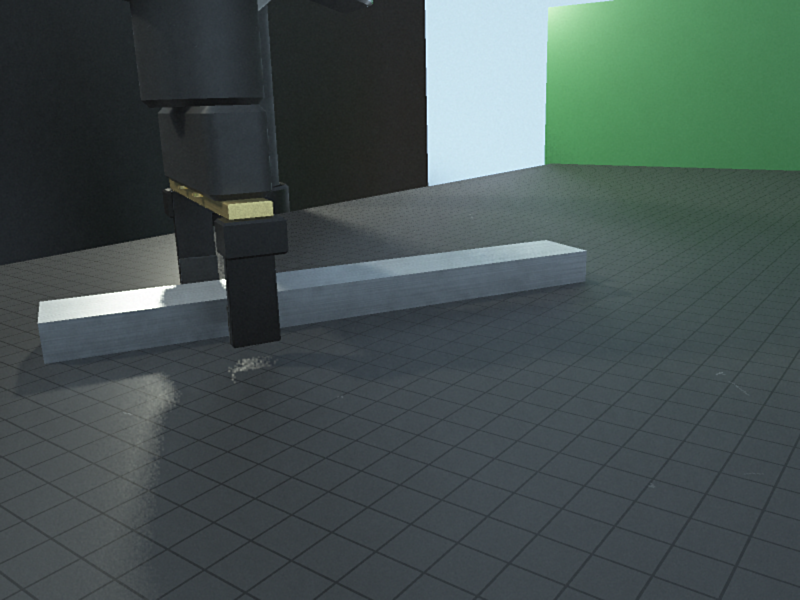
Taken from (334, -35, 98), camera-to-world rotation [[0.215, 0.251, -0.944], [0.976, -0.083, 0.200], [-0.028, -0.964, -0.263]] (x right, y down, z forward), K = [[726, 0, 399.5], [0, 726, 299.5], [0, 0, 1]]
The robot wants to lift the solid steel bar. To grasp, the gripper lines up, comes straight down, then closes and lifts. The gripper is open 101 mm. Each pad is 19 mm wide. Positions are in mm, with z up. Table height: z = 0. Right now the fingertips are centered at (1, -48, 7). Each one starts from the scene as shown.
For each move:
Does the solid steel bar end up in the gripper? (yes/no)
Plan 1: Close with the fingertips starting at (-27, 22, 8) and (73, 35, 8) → no
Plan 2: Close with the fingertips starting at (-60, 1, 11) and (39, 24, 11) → yes
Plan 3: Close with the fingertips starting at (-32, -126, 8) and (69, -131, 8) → no
